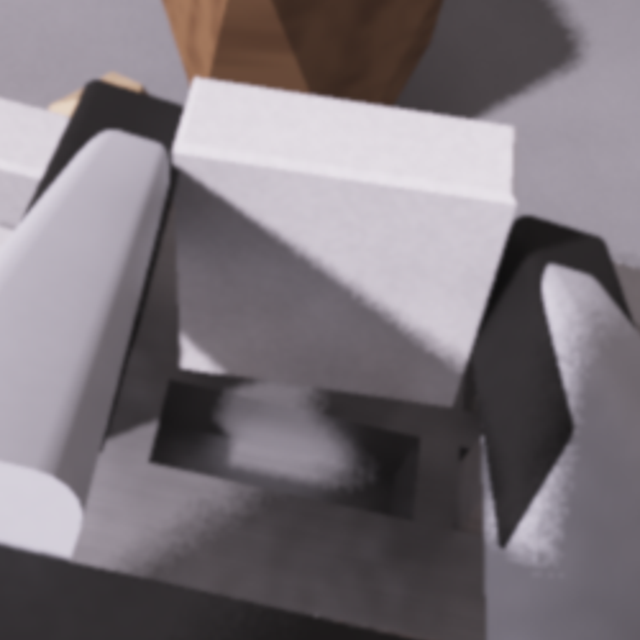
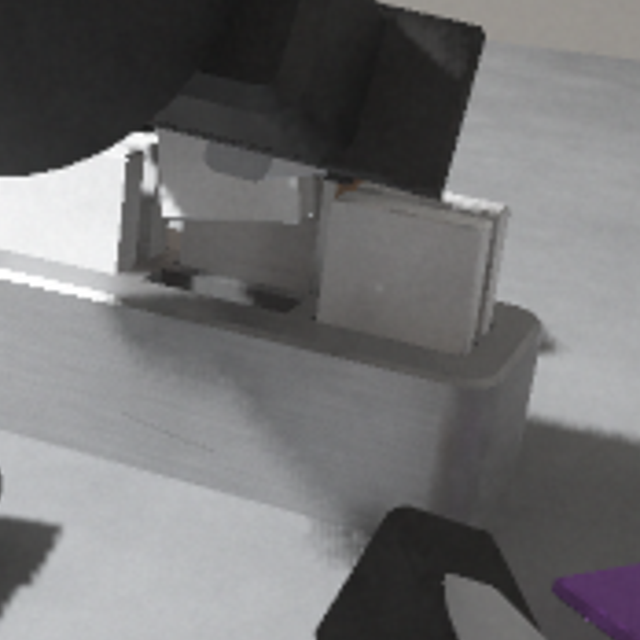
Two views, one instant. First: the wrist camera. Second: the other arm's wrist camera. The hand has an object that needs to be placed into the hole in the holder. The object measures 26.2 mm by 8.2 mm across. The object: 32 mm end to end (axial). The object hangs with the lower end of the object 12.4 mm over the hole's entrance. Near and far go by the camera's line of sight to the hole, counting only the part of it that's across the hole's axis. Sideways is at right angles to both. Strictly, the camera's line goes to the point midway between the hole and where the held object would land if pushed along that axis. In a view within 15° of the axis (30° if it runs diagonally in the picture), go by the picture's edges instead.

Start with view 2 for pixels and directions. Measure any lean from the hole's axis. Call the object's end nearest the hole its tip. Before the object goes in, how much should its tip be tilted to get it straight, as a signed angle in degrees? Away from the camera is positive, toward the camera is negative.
+4°
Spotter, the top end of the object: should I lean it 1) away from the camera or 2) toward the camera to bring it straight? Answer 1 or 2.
2
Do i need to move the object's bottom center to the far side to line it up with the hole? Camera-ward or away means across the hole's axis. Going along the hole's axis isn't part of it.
no
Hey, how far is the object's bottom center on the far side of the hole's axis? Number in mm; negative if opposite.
4.2
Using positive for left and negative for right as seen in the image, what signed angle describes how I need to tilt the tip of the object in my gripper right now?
9°
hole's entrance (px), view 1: (290, 449)
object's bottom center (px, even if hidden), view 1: (322, 355)
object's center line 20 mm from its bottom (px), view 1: (339, 228)
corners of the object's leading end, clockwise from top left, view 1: (202, 307), (450, 344), (445, 404), (188, 366)
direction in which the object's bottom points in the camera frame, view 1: [-0.12, 0.63, 0.77]
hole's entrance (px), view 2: (222, 290)
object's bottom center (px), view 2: (238, 218)
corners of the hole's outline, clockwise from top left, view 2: (140, 280), (162, 268), (304, 300), (285, 313)
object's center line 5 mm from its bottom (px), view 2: (236, 190)
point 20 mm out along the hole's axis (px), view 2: (234, 181)
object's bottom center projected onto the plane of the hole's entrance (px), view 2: (230, 284)
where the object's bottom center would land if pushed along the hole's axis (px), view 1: (294, 412)
